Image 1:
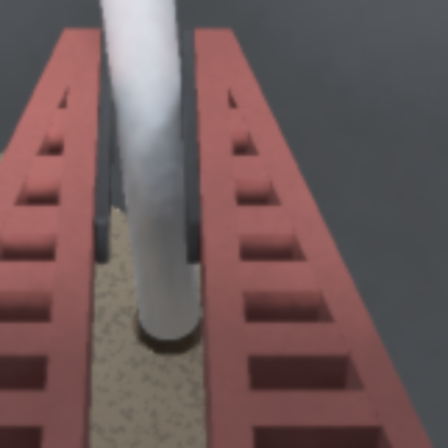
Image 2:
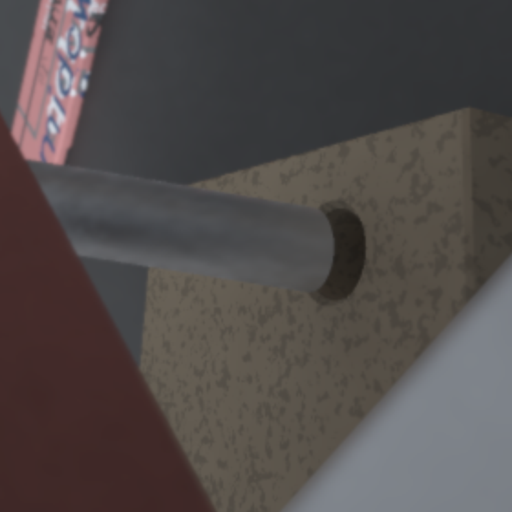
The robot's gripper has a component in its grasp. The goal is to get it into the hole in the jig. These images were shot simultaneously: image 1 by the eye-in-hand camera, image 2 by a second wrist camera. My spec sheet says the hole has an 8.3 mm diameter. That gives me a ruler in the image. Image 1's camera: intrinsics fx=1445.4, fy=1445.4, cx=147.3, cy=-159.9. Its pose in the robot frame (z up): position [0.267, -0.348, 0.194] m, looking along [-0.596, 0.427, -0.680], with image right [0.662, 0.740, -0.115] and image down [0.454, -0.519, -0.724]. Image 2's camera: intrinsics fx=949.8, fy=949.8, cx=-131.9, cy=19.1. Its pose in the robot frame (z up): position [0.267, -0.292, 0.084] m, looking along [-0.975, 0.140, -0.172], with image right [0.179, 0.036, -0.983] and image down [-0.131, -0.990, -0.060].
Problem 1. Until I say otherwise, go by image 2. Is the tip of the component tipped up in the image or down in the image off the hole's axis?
Up
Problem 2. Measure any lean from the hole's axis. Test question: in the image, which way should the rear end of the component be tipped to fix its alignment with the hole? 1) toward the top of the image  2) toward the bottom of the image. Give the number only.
1
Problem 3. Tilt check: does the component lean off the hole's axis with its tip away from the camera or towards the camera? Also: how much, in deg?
3° towards
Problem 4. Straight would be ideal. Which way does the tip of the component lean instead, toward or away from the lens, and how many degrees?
Toward the lens, 3°
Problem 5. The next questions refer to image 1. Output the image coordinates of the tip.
[169, 313]
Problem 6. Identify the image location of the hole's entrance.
[170, 323]
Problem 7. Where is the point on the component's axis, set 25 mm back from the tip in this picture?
[155, 175]
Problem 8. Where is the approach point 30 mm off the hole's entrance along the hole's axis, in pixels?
[172, 156]
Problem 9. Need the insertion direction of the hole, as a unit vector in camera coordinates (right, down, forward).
[0.00, 0.82, 0.57]
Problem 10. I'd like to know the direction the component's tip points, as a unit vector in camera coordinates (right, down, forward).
[0.07, 0.82, 0.57]
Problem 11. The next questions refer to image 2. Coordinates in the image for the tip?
[309, 249]
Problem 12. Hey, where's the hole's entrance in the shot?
[330, 252]
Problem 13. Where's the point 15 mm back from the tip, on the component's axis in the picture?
[149, 222]
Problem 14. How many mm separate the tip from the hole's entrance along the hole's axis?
2.1 mm
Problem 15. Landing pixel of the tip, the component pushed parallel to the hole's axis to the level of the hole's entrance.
[330, 254]
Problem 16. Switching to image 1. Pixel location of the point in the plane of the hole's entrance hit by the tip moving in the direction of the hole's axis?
[169, 324]
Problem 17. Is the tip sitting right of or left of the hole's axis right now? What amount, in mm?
0.1 mm left
